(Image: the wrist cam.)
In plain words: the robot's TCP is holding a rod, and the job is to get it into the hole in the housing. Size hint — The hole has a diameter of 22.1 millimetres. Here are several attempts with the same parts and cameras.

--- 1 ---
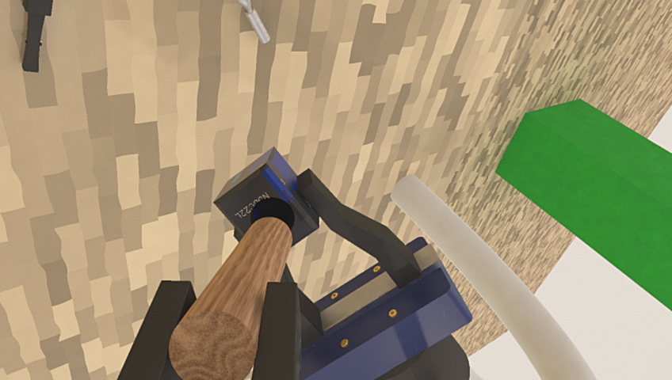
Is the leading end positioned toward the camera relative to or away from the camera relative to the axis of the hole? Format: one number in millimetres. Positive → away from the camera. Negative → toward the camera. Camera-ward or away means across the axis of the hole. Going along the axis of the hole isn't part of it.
5.4
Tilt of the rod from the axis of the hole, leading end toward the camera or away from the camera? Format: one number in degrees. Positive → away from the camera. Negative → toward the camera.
8
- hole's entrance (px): [272, 218]
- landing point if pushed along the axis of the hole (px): [272, 228]

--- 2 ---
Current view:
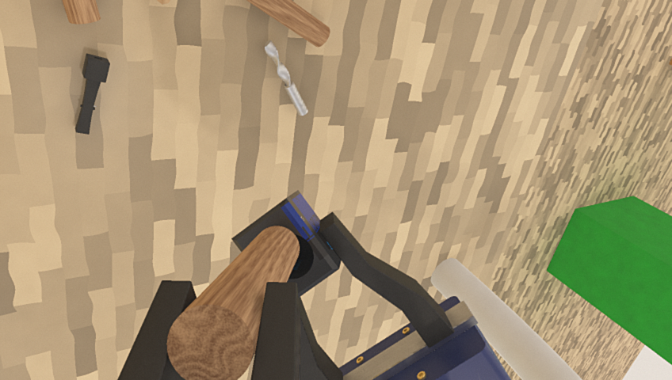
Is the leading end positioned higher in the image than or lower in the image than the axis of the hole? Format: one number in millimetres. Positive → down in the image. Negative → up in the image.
-4.1
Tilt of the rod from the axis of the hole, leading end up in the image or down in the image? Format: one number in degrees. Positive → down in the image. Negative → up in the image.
0
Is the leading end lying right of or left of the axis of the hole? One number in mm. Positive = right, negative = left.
-6.4
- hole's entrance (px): [290, 256]
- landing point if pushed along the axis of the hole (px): [277, 247]

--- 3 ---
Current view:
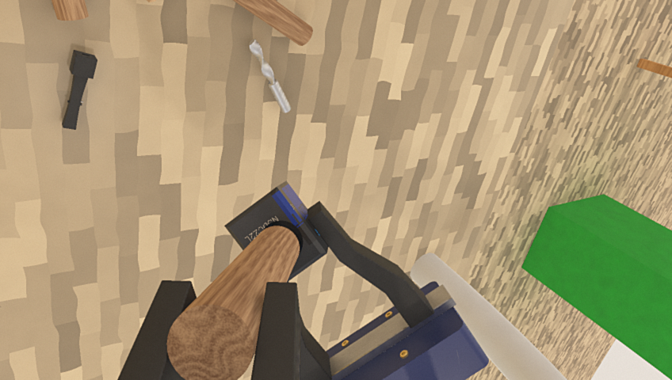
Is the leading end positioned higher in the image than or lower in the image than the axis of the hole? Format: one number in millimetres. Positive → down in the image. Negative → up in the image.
0.0
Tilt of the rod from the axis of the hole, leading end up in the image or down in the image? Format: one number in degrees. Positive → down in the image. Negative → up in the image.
0
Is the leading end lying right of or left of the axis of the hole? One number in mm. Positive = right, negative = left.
0.0
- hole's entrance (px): [281, 242]
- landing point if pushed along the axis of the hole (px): [281, 242]

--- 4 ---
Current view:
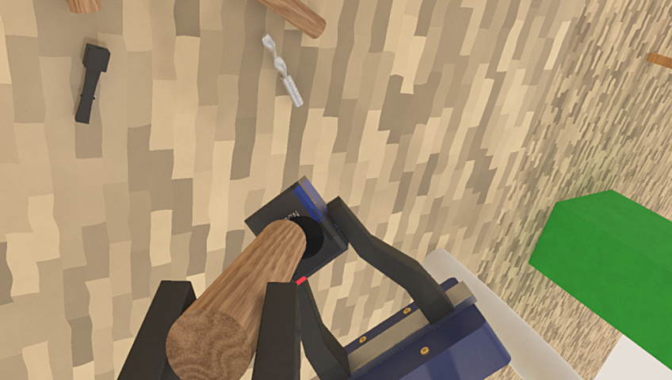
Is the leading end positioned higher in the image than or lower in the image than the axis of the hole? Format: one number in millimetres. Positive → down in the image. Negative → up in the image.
-0.2
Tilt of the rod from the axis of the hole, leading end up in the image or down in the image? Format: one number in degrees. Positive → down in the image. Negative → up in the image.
-2
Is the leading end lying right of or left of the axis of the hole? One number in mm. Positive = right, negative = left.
-7.4
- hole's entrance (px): [301, 237]
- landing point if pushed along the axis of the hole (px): [286, 237]

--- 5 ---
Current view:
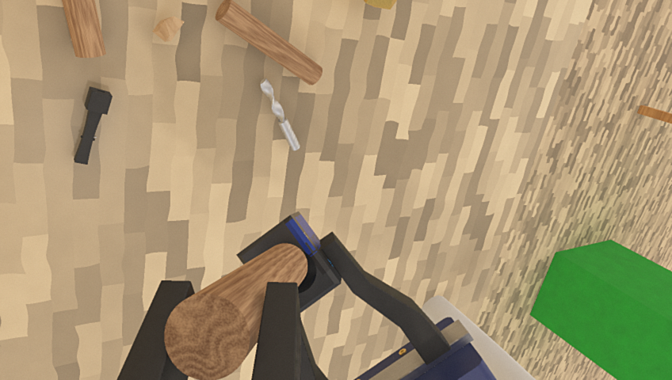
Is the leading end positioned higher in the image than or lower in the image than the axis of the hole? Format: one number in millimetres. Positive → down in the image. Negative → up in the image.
-4.2
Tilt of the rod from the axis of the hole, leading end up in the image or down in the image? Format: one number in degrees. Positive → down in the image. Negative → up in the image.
0
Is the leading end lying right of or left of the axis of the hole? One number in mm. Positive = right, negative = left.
-3.2
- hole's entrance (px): [294, 271]
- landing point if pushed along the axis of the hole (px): [287, 263]

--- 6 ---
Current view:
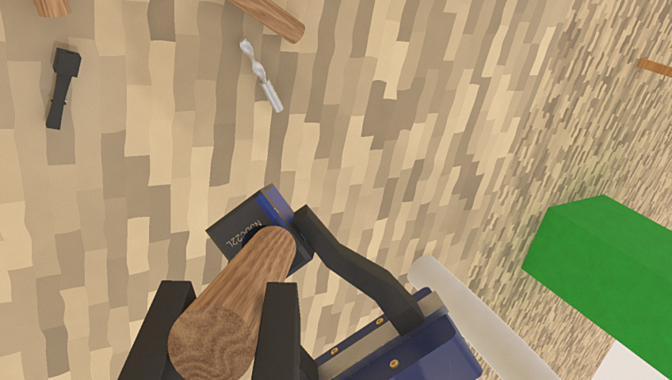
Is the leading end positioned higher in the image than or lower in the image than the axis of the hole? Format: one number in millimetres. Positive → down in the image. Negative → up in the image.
-0.4
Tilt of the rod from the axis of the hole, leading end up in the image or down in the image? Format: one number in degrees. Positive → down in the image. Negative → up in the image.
0
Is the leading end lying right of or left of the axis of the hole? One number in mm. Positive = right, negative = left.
4.9
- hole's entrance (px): [264, 247]
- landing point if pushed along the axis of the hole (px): [274, 246]

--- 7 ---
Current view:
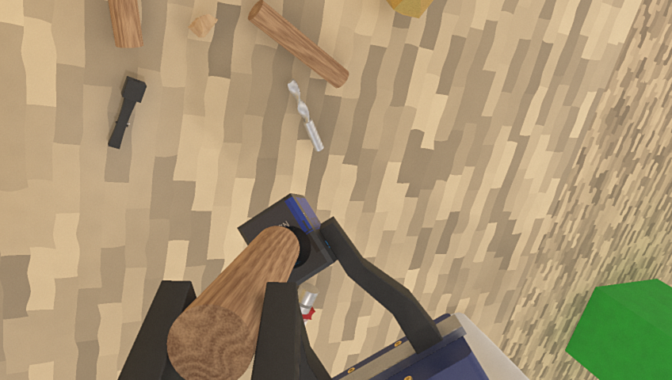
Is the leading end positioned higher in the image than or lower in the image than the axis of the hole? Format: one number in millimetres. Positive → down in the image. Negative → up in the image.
-1.0
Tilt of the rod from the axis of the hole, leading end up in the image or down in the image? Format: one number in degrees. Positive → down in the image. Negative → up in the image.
-8
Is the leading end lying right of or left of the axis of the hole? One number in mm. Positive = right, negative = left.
-2.3
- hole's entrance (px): [289, 247]
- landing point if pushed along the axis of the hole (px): [285, 245]

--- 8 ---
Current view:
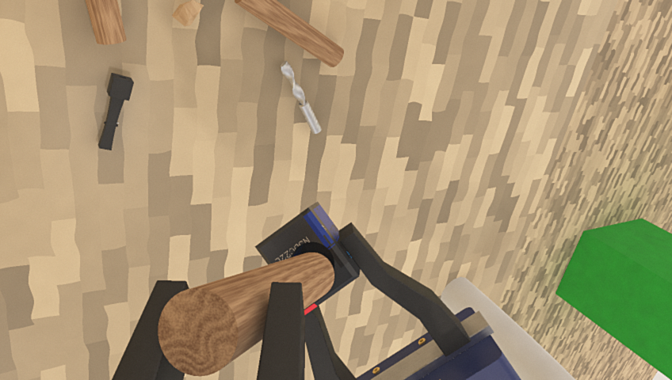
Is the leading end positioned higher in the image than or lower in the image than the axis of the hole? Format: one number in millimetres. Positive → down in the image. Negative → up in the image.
3.1
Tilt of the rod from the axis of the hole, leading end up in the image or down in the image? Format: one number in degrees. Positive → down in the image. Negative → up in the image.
6
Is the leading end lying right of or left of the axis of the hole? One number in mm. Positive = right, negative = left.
1.3
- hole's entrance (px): [312, 264]
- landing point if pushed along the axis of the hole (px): [314, 270]
